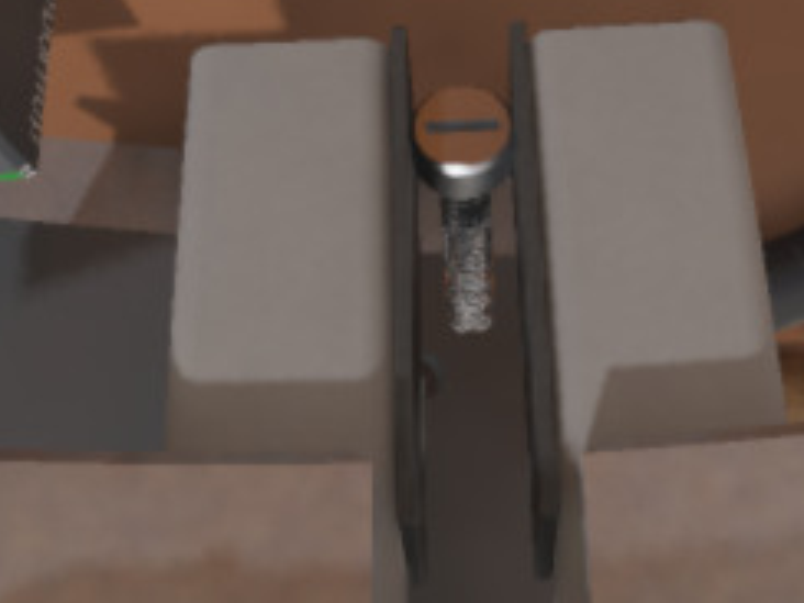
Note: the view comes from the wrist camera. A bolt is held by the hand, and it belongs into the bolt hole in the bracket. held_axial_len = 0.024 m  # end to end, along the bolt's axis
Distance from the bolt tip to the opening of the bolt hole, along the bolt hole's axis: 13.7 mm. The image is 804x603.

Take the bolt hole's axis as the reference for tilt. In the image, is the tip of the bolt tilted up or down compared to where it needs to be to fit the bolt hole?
down
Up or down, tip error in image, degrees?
Down 5.7°
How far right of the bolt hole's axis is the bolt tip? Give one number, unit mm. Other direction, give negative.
0
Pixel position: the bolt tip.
(470, 315)
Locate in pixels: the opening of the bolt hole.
(420, 375)
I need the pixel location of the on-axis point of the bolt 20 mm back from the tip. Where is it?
(464, 164)
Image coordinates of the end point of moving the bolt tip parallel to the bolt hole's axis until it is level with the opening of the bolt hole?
(421, 373)
